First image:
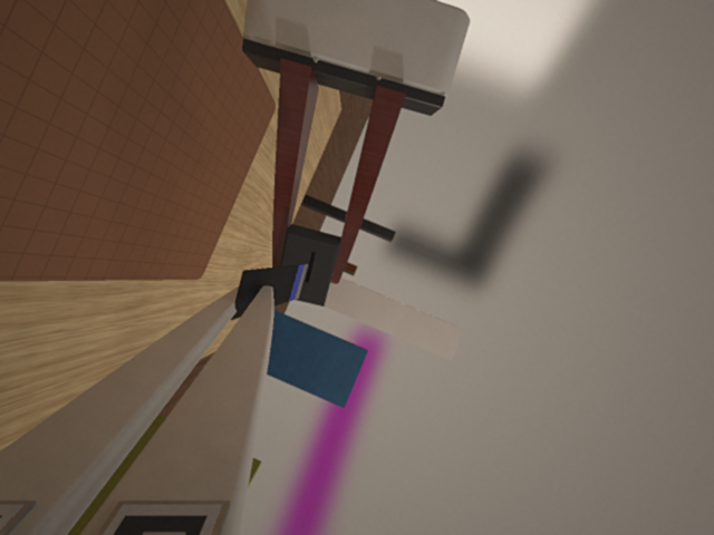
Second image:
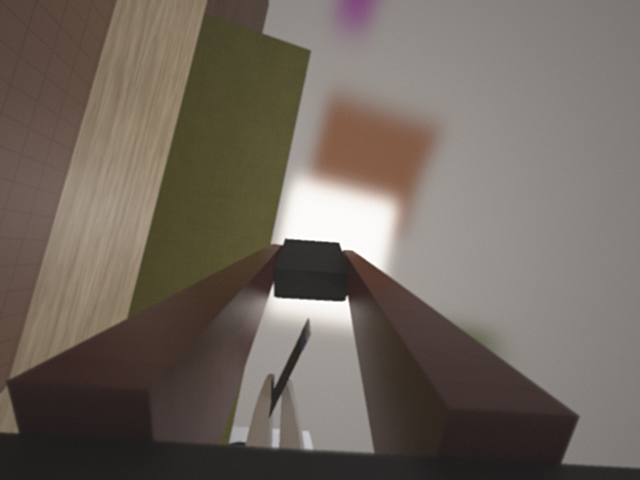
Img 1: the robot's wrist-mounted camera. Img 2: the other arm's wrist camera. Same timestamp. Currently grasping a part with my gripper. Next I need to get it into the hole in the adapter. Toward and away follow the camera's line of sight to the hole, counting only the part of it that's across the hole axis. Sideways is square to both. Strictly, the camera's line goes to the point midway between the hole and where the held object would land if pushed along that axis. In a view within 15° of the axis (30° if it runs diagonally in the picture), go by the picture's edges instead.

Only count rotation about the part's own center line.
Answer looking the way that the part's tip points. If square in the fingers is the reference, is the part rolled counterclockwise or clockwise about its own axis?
Clockwise
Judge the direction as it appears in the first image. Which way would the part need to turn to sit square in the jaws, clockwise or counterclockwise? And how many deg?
18° counterclockwise
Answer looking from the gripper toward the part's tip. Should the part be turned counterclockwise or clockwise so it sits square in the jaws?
Counterclockwise
